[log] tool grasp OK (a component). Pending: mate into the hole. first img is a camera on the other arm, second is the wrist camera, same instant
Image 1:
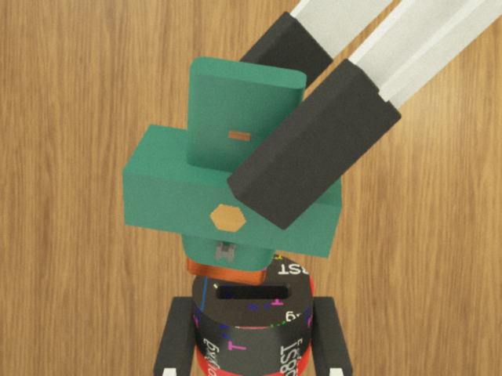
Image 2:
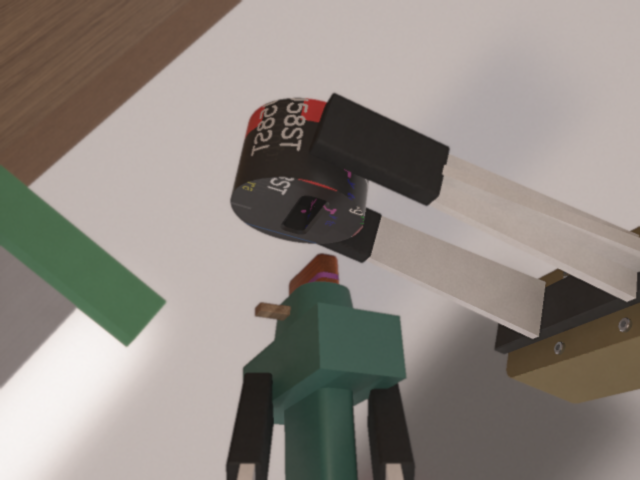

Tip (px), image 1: [225, 272]
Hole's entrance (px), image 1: [252, 290]
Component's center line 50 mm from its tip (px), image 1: [240, 143]
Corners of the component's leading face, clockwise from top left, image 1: [191, 258], [263, 271], [261, 286], [187, 273]
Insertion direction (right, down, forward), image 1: [0.00, 0.89, 0.45]
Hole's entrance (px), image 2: [303, 216]
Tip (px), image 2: [312, 270]
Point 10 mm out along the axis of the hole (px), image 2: [298, 243]
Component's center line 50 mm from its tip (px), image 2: [317, 423]
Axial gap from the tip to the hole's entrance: 0.014 m
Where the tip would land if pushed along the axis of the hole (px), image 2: [318, 232]
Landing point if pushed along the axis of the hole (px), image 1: [226, 305]

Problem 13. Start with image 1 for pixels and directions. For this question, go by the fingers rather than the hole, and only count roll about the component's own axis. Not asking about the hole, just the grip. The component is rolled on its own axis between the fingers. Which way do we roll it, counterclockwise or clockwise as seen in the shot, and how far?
Counterclockwise, 26°

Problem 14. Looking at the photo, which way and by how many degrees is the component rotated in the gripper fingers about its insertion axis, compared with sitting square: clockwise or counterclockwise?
clockwise, 26°

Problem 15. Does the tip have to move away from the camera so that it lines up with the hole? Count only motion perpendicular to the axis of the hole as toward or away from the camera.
Yes

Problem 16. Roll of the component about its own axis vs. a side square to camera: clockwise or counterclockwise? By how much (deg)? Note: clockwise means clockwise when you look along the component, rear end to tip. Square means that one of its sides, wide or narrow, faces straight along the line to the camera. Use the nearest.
Clockwise, 5°

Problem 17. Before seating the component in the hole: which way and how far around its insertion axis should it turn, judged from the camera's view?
counterclockwise 7°

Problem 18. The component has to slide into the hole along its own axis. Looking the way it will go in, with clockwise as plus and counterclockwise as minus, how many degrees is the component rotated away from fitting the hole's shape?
+7°

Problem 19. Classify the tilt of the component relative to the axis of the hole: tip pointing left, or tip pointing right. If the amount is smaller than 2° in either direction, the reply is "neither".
Left

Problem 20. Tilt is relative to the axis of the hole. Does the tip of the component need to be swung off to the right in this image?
Yes.

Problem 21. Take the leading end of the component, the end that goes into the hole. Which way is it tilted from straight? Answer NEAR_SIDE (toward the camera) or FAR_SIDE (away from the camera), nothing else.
FAR_SIDE
